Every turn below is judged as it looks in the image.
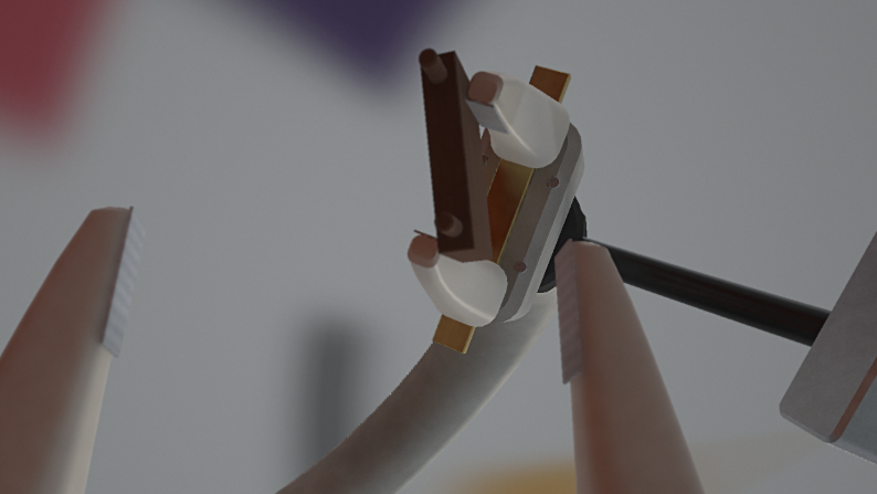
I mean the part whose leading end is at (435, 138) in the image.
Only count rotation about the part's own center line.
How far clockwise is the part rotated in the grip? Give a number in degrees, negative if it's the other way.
-27
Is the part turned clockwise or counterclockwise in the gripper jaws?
Counterclockwise
